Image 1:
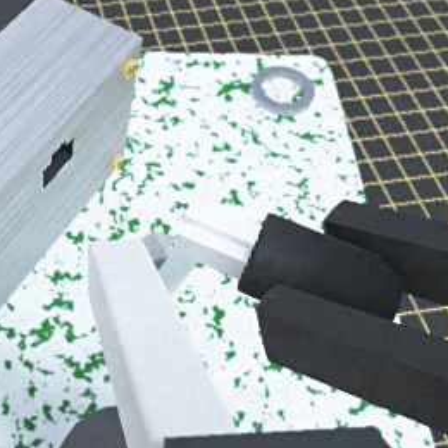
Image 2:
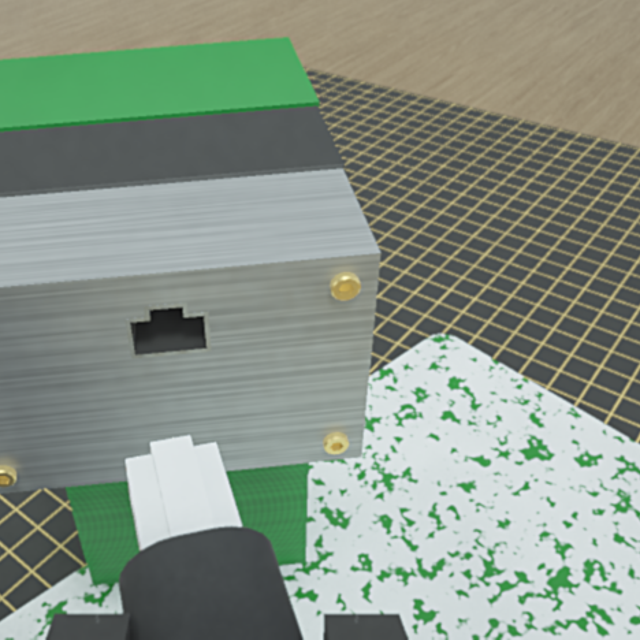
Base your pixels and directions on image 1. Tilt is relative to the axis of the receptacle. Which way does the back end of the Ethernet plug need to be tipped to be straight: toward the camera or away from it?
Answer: The back end needs to be tipped toward the camera.
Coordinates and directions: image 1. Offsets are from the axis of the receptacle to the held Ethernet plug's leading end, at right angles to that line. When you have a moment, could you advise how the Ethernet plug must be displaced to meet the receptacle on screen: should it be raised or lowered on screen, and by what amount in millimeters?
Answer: Lowered, 2.3 mm
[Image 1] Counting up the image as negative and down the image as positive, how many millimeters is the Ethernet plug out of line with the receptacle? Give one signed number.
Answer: -2.3 mm
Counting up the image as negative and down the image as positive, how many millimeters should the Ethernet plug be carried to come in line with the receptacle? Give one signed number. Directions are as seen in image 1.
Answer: +2.3 mm
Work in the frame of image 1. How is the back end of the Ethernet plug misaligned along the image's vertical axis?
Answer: Tilted up
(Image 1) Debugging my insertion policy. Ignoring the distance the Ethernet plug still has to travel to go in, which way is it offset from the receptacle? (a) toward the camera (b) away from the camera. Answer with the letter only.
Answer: a
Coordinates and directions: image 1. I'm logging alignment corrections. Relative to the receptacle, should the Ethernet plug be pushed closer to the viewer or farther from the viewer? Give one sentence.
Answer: It should be pushed farther from the viewer.
